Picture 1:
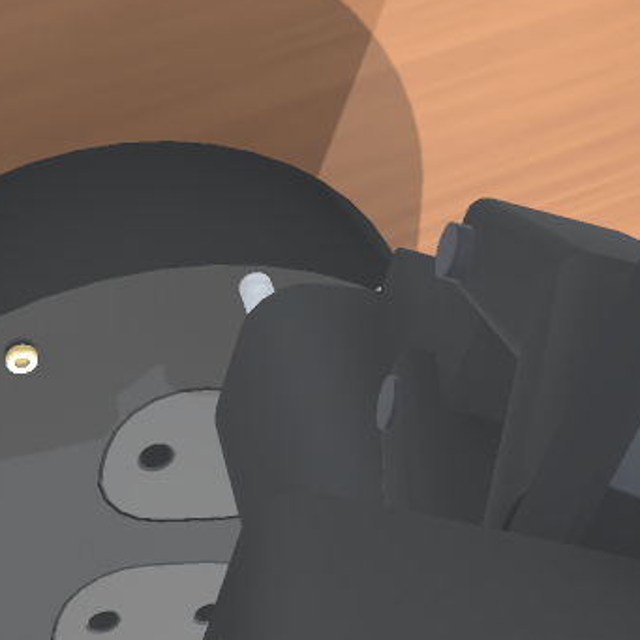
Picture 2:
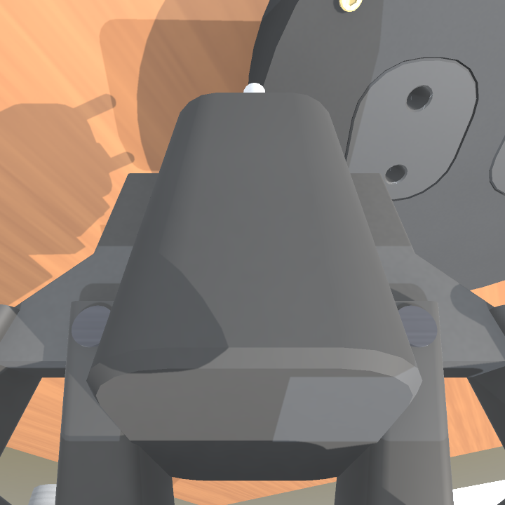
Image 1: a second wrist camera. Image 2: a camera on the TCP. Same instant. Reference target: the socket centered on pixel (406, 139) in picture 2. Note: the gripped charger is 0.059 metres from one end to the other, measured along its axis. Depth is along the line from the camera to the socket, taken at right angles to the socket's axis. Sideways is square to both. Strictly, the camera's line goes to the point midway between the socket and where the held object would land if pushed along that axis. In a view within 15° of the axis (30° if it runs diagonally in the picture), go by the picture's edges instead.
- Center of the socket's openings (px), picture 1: (214, 457)
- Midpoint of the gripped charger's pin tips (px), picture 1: (319, 291)
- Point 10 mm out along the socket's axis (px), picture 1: (229, 508)
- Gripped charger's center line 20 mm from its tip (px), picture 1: (365, 386)
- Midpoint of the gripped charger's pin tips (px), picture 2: (254, 137)
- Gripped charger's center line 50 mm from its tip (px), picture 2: (254, 353)
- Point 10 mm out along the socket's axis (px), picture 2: (424, 159)
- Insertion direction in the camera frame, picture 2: [-0.06, -0.66, 0.75]
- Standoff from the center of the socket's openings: 5.3 mm
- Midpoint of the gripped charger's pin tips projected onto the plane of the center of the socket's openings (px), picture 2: (253, 127)
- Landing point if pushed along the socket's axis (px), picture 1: (307, 268)
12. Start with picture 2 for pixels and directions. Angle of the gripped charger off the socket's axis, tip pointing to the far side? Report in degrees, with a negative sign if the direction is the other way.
-1.0
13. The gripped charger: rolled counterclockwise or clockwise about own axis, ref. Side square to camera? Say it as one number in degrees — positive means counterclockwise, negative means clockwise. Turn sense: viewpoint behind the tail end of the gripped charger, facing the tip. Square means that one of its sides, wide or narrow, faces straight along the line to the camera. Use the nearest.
0.0
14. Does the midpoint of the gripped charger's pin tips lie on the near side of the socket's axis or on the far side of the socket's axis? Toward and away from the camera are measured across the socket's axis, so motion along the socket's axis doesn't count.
Near side
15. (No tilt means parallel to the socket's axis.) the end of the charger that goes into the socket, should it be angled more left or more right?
left
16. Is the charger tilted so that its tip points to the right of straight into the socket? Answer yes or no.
yes
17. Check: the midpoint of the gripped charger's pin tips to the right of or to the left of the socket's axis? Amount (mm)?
Left, 28.7 mm
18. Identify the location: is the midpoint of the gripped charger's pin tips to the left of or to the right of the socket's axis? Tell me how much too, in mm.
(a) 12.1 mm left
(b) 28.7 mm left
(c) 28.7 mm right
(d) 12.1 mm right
b
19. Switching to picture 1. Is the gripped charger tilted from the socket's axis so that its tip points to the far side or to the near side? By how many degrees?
Far side, 4.6 degrees
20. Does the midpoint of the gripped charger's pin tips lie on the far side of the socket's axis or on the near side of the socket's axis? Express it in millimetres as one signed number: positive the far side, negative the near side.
-29.2
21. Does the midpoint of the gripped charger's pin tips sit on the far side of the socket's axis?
No
